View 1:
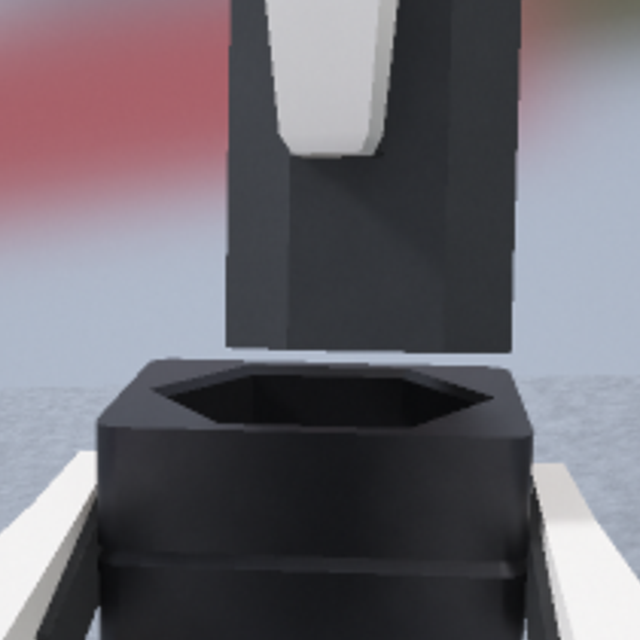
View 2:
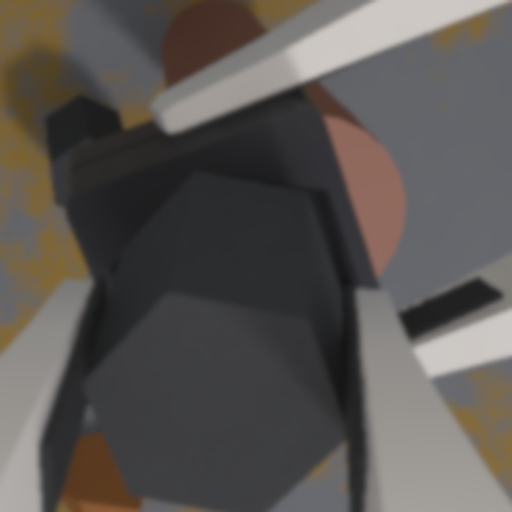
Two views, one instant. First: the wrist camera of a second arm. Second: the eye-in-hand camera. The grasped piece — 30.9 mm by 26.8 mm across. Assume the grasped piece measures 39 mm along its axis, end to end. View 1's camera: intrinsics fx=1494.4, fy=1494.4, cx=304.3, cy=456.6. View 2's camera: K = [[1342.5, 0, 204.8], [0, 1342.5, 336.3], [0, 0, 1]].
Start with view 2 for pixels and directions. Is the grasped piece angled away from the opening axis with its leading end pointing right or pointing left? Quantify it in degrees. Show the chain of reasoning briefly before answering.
Leading end at (232, 270)
30 mm back along its center line: (220, 372)
If it were straight, that would be at (258, 359)
The difference has a component of 40.1 px left
At about 8.44 px/mm, that's 40.1 / 8.44 = 4.8 mm
Its tail end leans asin(4.8 / 30) = 9° that way, so its leading end points right
Answer: Right, 9°
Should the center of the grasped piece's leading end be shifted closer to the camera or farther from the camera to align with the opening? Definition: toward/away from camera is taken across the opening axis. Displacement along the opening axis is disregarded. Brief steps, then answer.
View 2: leading end at (232, 270), opening at (239, 288)
View 1: leading end at (367, 350), opening at (321, 393)
Let g be the gap along the axis, d the offset away from view 2's camera, and s the offset to the right in view 2
s ≈ -0.3 mm
In view 2 it looks -2.7 mm out along the axis: 0.38 g + 0.93 d = -2.7
In view 1 it looks 4.7 mm out along the axis: 0.98 g + 0.02 d - 0.2 s = 4.7
Solving: g = 4.8 mm, d = -4.9 mm
Answer: Farther
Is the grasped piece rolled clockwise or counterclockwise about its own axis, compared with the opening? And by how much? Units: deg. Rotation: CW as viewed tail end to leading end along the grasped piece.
0°
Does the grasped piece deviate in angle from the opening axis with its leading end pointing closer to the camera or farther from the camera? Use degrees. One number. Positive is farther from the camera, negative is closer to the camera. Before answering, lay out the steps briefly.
Leading end at (232, 270)
30 mm back along its center line: (220, 372)
If it were straight, that would be at (258, 359)
The difference has a component of 3.6 px farther from the camera
At about 7.64 px/mm, that's 3.6 / 7.64 = 0.5 mm
Its tail end leans asin(0.5 / 30) = 1° that way, so its leading end points closer to the camera
Answer: -1
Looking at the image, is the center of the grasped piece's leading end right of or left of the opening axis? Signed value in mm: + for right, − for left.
-0.3
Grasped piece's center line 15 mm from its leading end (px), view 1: (370, 210)
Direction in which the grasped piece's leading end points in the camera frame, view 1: [-0.02, 1.00, 0.08]
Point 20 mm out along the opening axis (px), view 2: (255, 344)
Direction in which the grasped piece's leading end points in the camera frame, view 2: [0.07, -0.45, 0.89]
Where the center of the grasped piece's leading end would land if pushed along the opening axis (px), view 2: (229, 258)
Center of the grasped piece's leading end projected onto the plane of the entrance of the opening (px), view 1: (366, 394)
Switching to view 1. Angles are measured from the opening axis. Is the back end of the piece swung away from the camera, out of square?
Yes
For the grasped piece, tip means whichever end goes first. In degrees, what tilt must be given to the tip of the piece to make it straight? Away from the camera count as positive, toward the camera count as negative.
+9°
